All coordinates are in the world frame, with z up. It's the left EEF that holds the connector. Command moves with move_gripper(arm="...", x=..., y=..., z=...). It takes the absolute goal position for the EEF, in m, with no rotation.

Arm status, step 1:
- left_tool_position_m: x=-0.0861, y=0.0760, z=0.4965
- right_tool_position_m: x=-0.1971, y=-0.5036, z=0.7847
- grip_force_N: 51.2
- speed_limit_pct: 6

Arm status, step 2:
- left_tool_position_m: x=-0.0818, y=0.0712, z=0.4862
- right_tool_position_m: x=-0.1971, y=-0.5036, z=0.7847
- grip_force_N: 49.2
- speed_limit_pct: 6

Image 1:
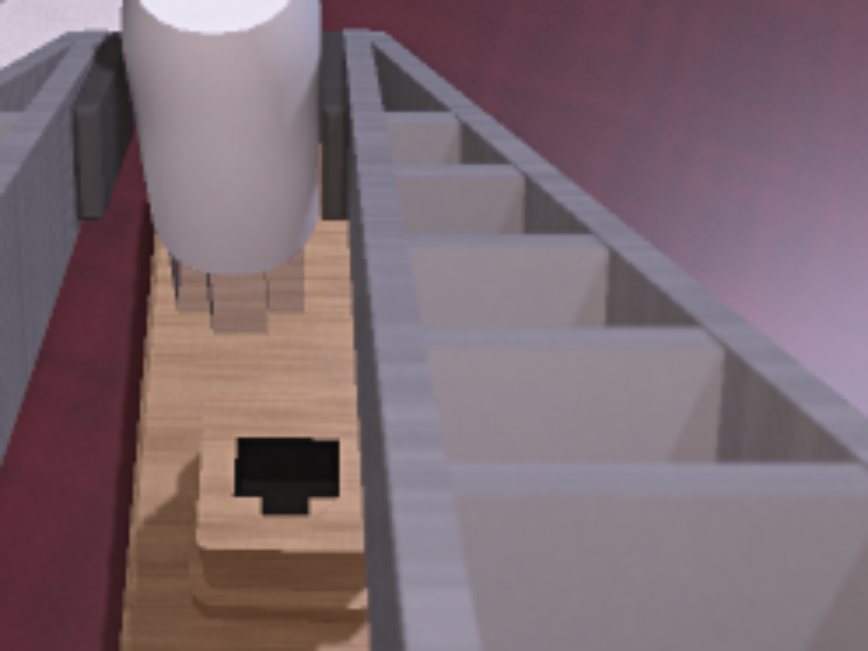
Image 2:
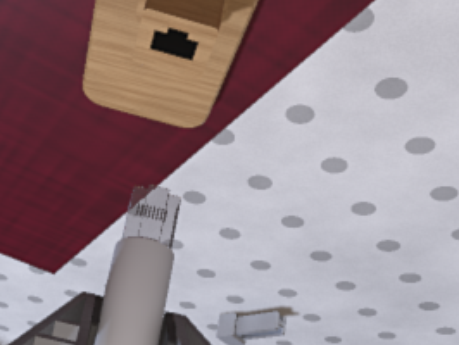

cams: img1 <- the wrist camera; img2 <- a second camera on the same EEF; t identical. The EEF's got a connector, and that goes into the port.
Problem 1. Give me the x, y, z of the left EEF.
x=-0.0818, y=0.0712, z=0.4862
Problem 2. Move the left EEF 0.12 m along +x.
move_gripper(arm="left", x=0.0382, y=0.0712, z=0.4862)
